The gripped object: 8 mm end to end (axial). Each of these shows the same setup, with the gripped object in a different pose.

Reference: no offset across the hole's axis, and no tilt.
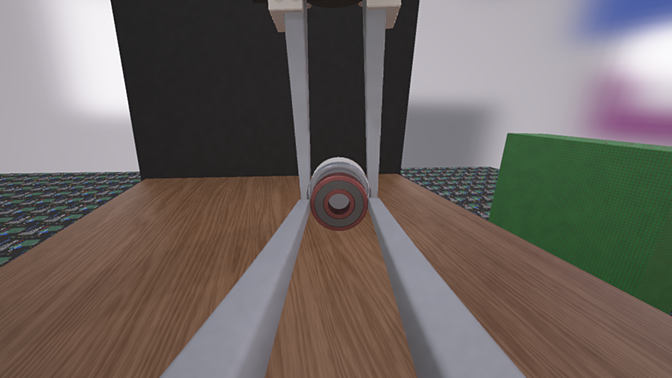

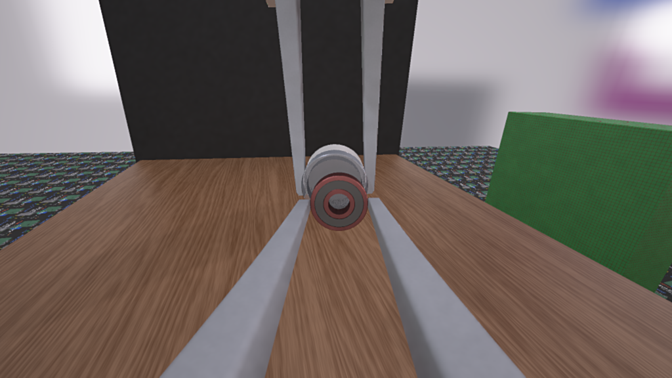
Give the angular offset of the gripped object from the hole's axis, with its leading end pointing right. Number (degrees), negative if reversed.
0
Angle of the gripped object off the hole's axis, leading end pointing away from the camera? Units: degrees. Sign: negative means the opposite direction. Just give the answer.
+4
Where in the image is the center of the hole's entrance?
(334, 186)
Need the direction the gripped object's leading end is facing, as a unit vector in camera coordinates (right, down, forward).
[0.01, -0.26, 0.97]

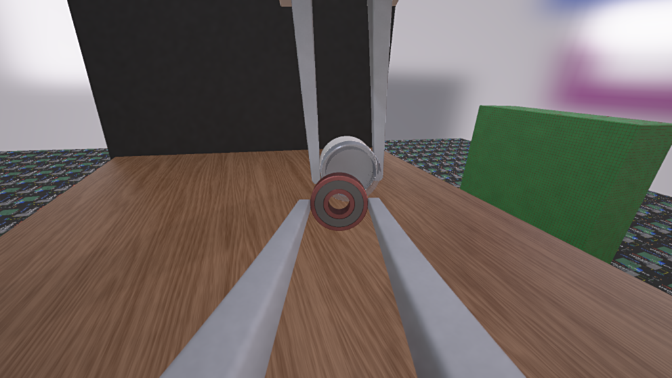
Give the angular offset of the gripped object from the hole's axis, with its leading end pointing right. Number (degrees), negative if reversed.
+3
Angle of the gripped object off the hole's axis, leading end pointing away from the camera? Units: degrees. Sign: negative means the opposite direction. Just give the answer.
+7
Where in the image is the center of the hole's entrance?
(351, 174)
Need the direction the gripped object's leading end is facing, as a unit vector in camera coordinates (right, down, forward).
[0.01, -0.26, 0.97]

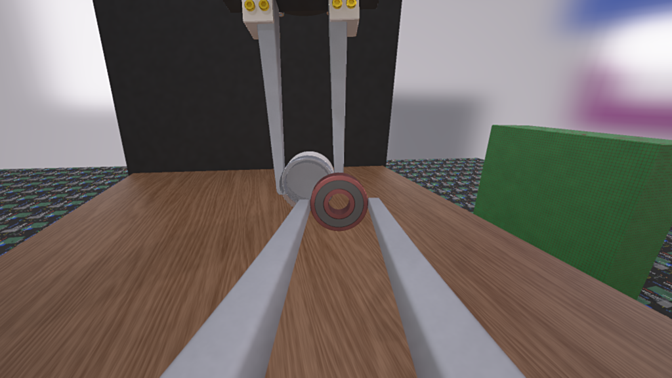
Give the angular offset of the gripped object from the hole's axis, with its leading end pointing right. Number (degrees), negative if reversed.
0
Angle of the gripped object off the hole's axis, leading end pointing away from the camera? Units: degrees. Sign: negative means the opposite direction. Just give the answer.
+3
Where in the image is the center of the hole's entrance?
(307, 185)
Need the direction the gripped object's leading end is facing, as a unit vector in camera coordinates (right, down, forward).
[-0.02, -0.23, 0.97]

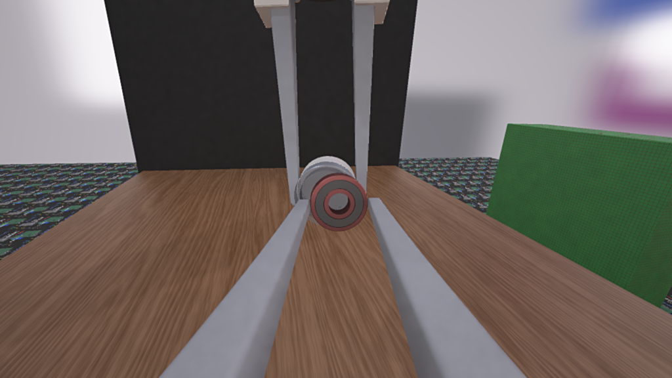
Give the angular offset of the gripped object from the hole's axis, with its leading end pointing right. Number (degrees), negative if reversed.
-6
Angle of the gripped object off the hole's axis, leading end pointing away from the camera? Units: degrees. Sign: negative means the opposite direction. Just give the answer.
+6
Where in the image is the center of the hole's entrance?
(326, 196)
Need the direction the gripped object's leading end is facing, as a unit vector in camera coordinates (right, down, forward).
[-0.10, -0.20, 0.97]

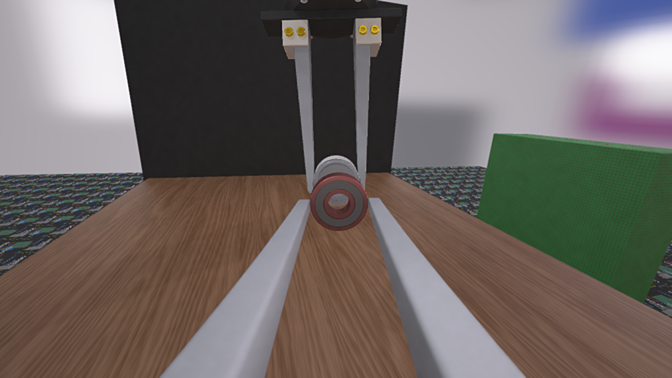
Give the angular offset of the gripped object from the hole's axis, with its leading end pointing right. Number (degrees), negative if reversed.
-2
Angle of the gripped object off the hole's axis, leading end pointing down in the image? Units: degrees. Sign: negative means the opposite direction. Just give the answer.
0
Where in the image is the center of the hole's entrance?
(336, 184)
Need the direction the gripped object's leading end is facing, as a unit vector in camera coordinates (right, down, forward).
[-0.06, -0.26, 0.97]

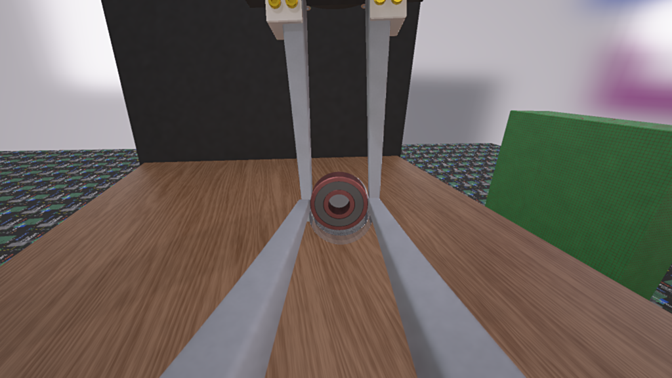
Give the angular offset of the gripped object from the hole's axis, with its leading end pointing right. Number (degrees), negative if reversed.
0
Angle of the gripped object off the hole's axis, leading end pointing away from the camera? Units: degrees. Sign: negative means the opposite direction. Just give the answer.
0
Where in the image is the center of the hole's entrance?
(340, 217)
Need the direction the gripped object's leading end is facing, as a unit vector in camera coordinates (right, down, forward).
[0.01, -0.34, 0.94]

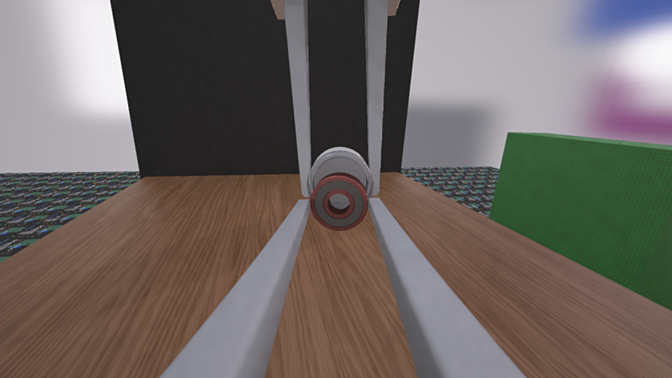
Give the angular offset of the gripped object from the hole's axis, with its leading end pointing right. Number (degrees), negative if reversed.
+5
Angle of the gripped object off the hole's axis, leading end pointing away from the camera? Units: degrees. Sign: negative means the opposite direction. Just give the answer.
0
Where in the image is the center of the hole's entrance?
(340, 185)
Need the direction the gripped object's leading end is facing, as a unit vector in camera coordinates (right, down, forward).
[0.10, -0.26, 0.96]
